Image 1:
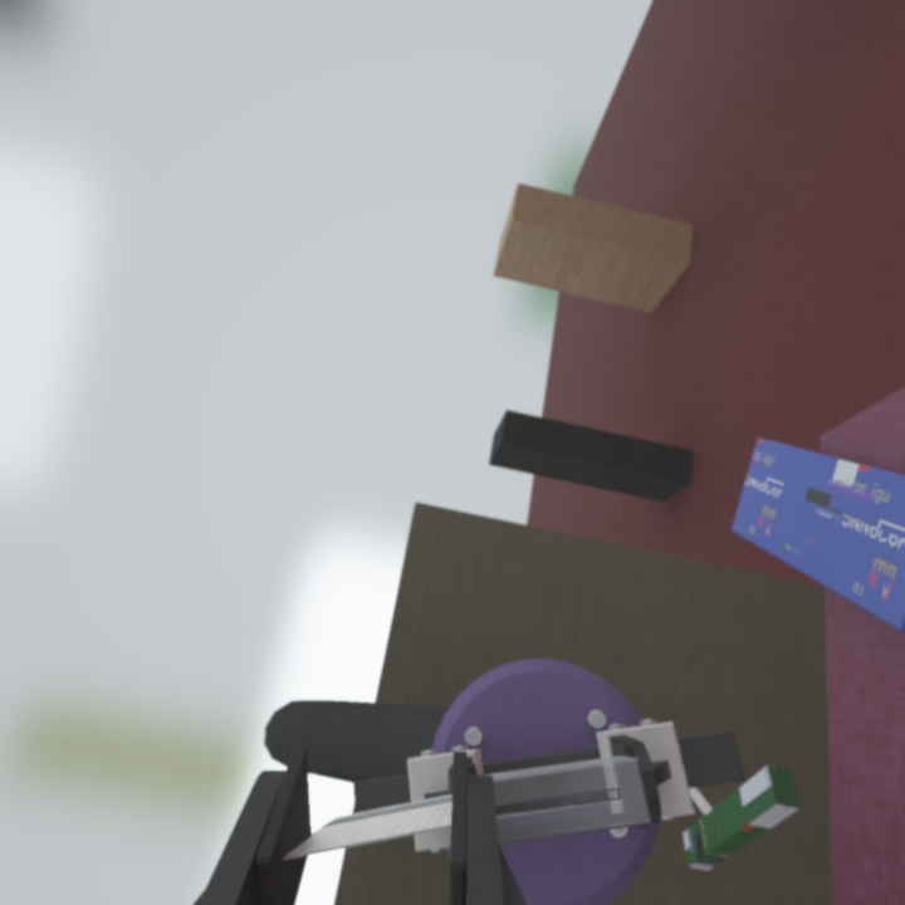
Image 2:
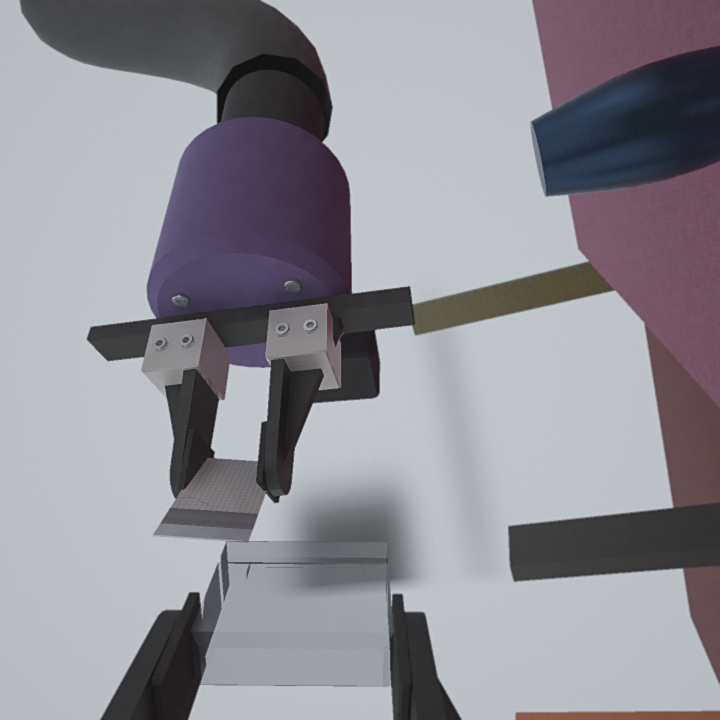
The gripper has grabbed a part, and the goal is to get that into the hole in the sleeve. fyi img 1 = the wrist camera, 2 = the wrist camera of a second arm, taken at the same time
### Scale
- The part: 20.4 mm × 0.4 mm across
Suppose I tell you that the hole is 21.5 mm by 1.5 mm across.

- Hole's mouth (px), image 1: [556, 803]
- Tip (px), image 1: [401, 805]
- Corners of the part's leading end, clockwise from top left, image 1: [339, 816], [463, 791], [464, 794], [339, 819]
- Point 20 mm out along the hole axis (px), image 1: [563, 815]
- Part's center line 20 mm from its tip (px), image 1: [381, 824]
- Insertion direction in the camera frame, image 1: [0.09, 0.38, 0.92]
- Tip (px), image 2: [200, 538]
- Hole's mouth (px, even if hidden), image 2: [307, 562]
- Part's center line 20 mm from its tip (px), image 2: [225, 488]
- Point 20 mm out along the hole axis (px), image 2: [315, 505]
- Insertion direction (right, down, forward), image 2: [0.00, 0.29, -0.96]
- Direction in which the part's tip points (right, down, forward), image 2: [-0.03, 0.32, -0.95]
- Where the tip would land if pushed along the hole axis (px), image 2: [182, 577]
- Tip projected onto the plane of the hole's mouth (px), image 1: [413, 799]
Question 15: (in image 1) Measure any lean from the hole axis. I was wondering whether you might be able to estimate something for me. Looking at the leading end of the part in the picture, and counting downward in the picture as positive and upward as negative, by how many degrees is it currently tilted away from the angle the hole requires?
-2°
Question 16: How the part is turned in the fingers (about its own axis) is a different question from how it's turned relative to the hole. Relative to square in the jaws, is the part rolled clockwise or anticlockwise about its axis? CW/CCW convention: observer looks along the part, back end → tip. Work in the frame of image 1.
Anticlockwise
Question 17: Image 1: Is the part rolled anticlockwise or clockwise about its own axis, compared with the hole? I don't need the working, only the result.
Anticlockwise
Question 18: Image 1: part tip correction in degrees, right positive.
2
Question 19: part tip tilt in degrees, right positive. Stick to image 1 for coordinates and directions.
-2
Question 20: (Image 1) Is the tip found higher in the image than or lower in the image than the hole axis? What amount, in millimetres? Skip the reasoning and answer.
0.4 mm higher
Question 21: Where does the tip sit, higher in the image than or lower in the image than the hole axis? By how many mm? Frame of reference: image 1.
0.4 mm higher
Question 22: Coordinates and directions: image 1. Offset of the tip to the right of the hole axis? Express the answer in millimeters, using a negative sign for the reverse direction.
-24.2
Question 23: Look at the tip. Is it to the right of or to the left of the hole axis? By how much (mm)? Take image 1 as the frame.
24.2 mm left
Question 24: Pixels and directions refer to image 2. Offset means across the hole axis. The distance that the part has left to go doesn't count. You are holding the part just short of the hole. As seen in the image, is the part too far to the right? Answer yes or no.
No
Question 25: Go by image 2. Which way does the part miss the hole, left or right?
left
